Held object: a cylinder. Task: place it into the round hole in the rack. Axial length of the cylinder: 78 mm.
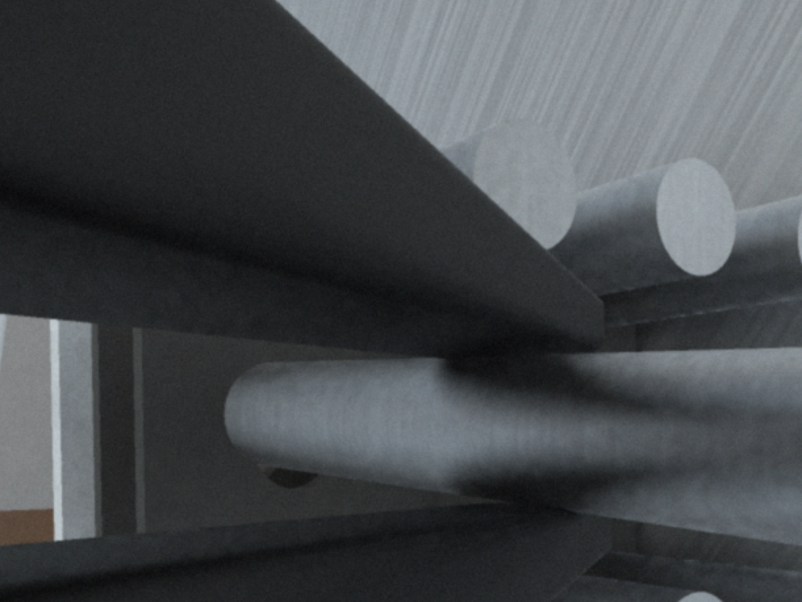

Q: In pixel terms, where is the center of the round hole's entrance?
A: [298, 440]
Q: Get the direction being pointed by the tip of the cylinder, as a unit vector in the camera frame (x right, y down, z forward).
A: [-0.61, -0.08, 0.79]
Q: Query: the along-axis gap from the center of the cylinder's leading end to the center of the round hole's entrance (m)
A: 0.0110 m
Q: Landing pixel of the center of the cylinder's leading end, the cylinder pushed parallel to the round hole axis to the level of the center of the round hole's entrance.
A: [234, 417]
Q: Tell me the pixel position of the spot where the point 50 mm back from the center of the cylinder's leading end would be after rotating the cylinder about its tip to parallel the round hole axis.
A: [568, 390]
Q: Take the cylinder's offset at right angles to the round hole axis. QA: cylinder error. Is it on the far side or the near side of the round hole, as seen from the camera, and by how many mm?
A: Near side, 8.1 mm
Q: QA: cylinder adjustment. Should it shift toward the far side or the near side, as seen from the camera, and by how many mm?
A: Far side, 8.1 mm
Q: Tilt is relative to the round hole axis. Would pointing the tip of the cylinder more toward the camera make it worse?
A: Yes
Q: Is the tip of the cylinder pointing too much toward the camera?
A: Yes
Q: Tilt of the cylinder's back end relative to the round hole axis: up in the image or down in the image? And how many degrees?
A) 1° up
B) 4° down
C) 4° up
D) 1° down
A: B
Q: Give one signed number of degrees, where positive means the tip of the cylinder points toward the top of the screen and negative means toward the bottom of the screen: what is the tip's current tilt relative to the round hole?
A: 4
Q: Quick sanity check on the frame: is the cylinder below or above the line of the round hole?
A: Above
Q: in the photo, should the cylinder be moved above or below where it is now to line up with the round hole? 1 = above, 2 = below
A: 2
